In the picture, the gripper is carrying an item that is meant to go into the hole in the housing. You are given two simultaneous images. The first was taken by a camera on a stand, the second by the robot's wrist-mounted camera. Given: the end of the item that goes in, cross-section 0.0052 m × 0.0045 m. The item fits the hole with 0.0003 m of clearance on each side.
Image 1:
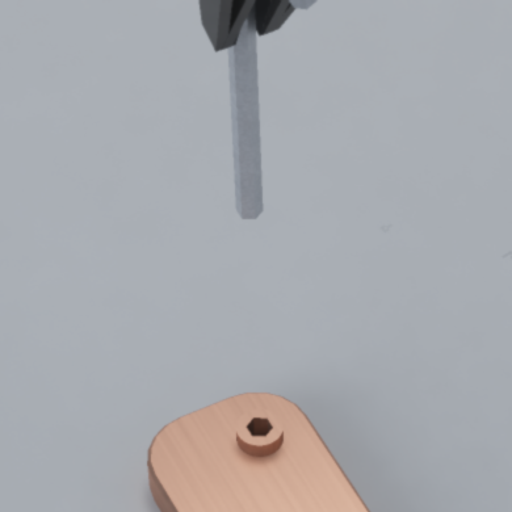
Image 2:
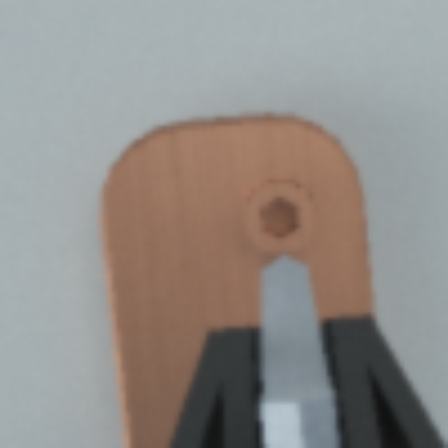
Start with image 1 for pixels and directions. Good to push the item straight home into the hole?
Yes. It's lined up and straight, so guide it straight in.
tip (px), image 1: [249, 211]
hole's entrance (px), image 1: [259, 427]
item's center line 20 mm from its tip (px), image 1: [246, 136]
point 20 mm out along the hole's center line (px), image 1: [256, 365]
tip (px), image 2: [285, 280]
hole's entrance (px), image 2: [279, 218]
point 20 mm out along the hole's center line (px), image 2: [281, 233]
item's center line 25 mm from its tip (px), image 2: [289, 317]
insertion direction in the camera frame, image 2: [-0.08, -0.13, 0.99]
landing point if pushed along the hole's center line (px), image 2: [279, 217]
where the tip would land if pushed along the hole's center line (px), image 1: [259, 426]
